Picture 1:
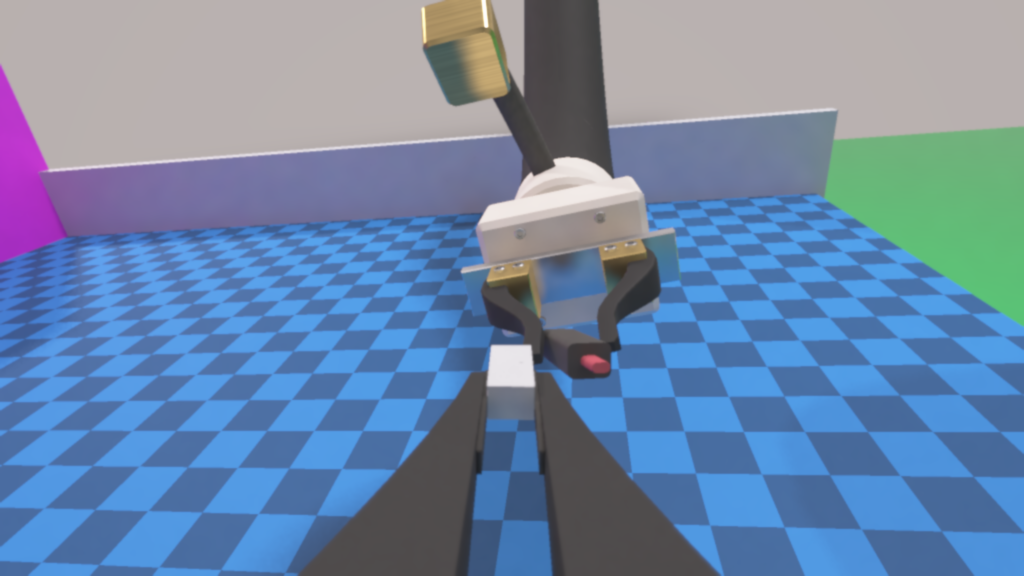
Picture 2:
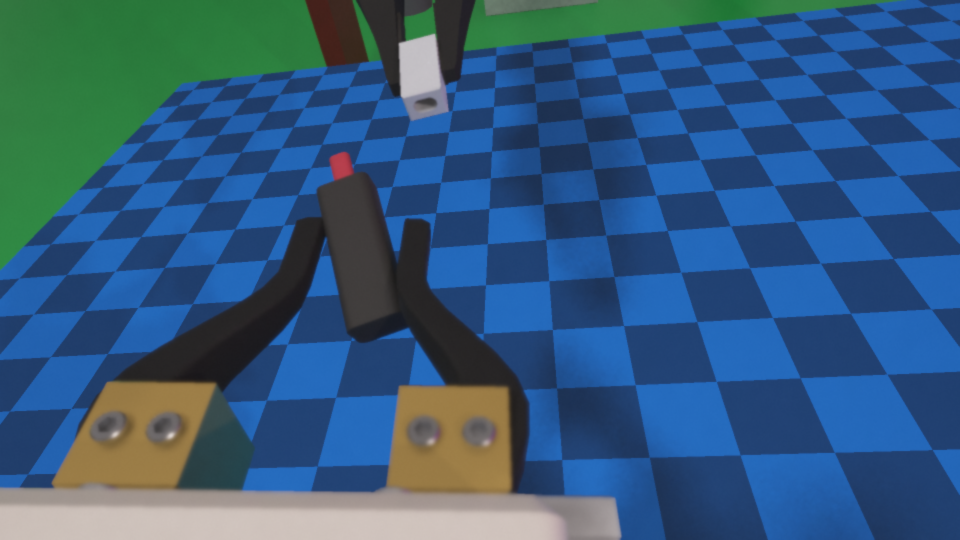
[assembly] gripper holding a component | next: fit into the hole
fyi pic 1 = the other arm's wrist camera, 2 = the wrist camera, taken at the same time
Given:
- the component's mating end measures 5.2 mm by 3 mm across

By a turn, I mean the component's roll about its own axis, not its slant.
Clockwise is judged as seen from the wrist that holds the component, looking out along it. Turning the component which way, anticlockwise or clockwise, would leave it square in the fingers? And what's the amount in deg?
10.2° clockwise
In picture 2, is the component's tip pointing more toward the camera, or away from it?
Away
